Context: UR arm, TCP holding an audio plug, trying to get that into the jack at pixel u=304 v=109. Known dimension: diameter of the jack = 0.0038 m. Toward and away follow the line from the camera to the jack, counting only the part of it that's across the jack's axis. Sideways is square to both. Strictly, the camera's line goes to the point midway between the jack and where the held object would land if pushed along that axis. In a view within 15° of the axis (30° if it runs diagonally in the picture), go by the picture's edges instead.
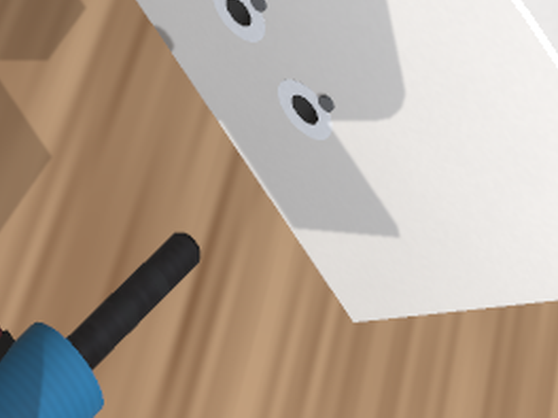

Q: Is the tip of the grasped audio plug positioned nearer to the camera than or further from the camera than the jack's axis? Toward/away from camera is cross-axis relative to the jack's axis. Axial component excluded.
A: nearer

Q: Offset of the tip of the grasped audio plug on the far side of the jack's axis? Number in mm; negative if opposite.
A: -6.4

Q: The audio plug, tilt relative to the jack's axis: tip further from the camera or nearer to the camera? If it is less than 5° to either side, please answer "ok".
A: ok

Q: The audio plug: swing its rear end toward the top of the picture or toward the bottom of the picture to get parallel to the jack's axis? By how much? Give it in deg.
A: 0°
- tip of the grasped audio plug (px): (190, 243)
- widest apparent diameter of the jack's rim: 36 px
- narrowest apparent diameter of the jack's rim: 18 px
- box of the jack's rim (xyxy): [291, 94, 318, 124]
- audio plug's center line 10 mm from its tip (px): (104, 329)
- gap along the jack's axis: 20.4 mm
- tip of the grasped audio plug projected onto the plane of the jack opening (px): (336, 98)
